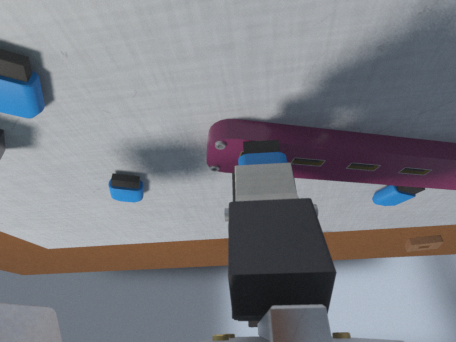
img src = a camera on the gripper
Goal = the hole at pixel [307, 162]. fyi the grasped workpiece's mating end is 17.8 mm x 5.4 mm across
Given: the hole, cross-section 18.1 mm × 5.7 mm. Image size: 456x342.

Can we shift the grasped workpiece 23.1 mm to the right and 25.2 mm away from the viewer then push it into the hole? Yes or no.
No. Twist the grasped workpiece 14.4° clockwise, as seen from its tail end. Then make that move, and slide it straight in.

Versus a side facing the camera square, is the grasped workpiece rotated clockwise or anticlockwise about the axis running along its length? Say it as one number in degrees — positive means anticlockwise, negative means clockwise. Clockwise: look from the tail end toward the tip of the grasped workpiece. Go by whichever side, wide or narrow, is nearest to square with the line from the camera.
-5.1
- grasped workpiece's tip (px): [260, 143]
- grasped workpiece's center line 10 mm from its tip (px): [262, 159]
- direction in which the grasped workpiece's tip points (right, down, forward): [-0.02, -0.86, 0.52]

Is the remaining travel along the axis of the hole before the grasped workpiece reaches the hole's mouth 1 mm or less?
yes
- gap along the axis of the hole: 0.2 mm
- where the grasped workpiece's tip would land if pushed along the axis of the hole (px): [260, 143]
